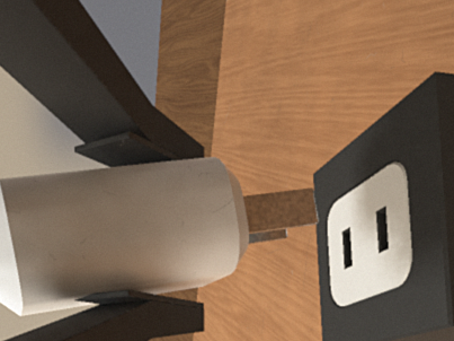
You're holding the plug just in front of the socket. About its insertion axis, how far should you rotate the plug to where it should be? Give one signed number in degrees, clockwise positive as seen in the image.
-5°
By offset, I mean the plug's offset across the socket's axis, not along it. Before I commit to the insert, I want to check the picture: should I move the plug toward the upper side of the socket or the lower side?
Move it toward the lower side in the picture.
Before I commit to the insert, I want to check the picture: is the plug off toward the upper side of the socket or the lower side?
It's off toward the upper side in the picture.
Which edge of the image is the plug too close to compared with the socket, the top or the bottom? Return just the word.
top
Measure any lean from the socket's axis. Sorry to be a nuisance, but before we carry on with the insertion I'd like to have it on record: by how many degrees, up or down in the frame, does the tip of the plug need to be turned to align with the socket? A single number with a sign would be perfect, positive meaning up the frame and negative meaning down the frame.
-9°
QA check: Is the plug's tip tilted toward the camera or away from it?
The tip is tilted 3° away from the camera.
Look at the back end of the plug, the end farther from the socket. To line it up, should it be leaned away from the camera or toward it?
Away
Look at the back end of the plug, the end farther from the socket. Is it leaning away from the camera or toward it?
Toward it
